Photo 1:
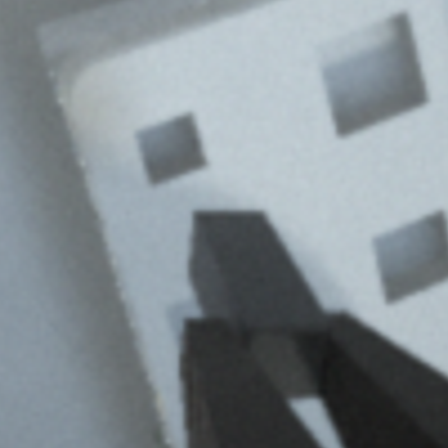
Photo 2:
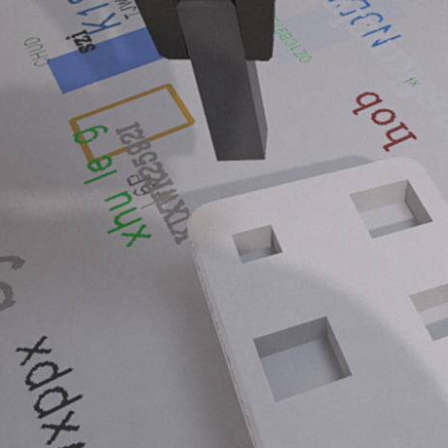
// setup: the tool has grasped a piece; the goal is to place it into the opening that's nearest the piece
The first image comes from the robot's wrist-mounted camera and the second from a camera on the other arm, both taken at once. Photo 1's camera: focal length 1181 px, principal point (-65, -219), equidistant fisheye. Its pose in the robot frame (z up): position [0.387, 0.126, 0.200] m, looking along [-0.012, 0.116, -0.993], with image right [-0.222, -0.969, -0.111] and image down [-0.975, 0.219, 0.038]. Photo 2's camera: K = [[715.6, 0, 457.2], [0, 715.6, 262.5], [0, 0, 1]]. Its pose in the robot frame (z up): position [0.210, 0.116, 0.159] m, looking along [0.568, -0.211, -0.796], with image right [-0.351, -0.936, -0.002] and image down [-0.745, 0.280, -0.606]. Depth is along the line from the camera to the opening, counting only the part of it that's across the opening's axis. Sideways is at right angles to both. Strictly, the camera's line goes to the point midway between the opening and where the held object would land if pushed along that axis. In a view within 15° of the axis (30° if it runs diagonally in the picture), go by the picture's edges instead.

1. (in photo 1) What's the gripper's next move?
Swing the piece's back end 2° right, pivoting on its tip. Twist it 19° counterclockwise, as seen from its back end. Move the piece 2.6 mm towards the camera. Then push it straight in.

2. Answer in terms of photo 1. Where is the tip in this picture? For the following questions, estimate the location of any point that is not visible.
(224, 241)

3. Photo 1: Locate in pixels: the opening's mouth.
(171, 149)

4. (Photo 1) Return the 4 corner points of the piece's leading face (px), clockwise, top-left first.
(196, 213), (257, 212), (251, 268), (191, 269)

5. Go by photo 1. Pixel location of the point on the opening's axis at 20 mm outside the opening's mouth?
(199, 194)

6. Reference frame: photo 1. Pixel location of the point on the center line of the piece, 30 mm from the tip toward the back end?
(278, 350)

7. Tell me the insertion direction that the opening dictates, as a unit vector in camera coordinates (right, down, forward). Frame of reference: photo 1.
[0.01, 0.00, 1.00]

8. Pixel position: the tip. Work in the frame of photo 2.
(243, 146)

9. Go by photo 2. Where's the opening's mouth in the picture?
(256, 243)

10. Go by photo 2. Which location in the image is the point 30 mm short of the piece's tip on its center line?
(212, 8)

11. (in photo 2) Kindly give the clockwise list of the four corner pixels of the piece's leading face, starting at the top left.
(224, 134), (265, 133), (262, 159), (221, 161)

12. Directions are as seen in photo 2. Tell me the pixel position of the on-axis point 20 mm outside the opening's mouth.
(245, 180)

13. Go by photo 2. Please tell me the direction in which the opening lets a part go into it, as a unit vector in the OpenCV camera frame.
[-0.10, 0.64, 0.76]

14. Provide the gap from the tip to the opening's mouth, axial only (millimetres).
31.3 mm

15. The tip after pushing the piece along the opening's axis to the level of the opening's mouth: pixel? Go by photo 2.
(261, 251)

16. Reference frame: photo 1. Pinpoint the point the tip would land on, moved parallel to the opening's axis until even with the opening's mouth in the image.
(177, 164)

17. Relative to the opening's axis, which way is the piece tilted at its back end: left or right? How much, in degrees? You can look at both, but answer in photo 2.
Left, 2°

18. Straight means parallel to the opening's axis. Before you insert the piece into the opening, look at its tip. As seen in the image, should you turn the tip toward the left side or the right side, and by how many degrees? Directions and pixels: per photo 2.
The left side, 2 degrees
